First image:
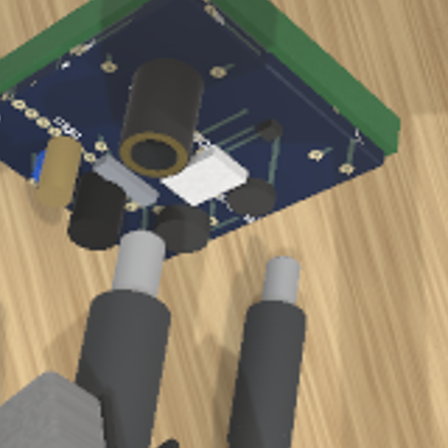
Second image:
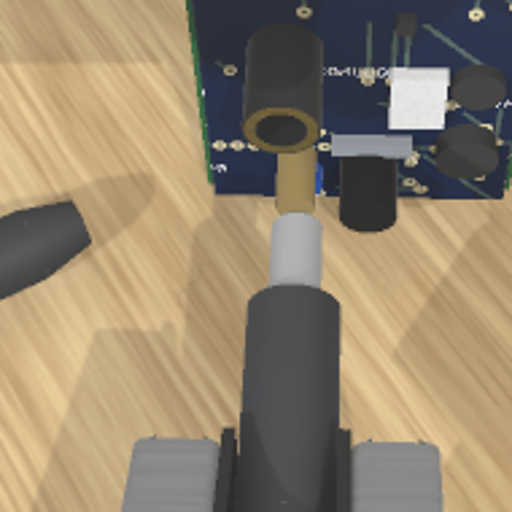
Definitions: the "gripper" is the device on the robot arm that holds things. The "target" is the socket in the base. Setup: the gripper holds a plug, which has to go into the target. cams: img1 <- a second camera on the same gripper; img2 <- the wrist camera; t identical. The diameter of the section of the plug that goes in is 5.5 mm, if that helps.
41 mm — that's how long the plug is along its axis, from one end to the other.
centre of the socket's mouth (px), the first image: [153, 155]
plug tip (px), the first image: [143, 239]
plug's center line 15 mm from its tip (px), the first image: [125, 341]
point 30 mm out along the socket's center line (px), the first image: [113, 356]
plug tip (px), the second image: [297, 221]
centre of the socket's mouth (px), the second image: [281, 130]
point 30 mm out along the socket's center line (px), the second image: [268, 370]
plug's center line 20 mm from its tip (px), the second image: [290, 386]
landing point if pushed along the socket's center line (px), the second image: [300, 137]
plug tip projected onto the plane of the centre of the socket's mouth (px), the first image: [157, 168]

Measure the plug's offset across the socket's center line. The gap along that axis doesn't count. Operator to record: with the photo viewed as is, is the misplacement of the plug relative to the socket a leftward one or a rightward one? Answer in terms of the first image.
Rightward

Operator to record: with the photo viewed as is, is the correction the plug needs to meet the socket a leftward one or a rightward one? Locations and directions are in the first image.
Leftward

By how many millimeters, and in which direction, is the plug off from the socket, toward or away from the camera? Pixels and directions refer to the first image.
2.4 mm away from the camera
